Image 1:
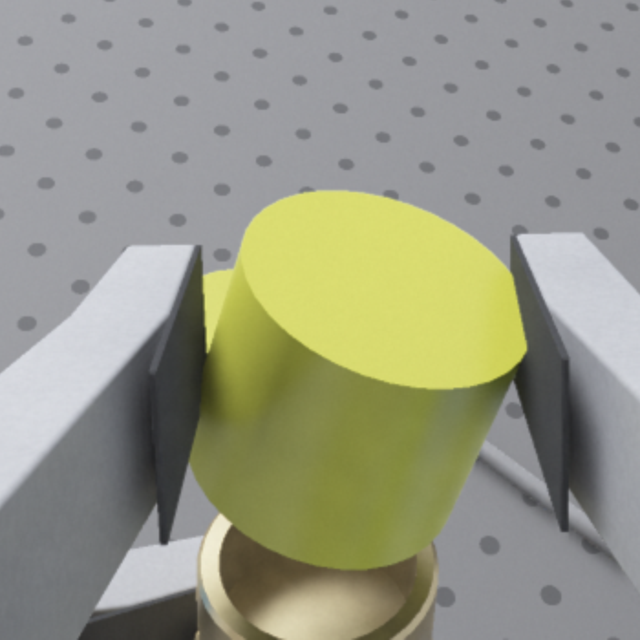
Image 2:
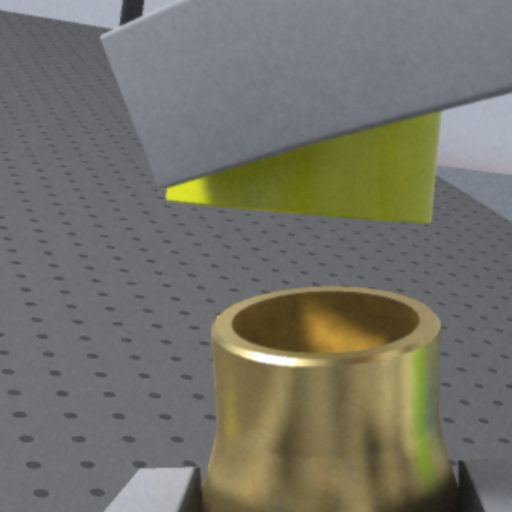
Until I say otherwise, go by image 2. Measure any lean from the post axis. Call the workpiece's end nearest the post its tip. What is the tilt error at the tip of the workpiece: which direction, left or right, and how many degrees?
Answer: Left, 6°
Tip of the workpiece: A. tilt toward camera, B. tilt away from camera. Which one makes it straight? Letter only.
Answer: B
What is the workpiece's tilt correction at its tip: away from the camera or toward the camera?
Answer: The tip needs 13° away from the camera.
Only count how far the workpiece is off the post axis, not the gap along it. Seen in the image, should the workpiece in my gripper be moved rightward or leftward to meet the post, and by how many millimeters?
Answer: Rightward, 2.8 mm
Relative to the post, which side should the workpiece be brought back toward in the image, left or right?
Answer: Right
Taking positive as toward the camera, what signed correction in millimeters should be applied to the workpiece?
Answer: +1.5 mm
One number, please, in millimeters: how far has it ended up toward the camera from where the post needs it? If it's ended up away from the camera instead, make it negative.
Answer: -1.5 mm
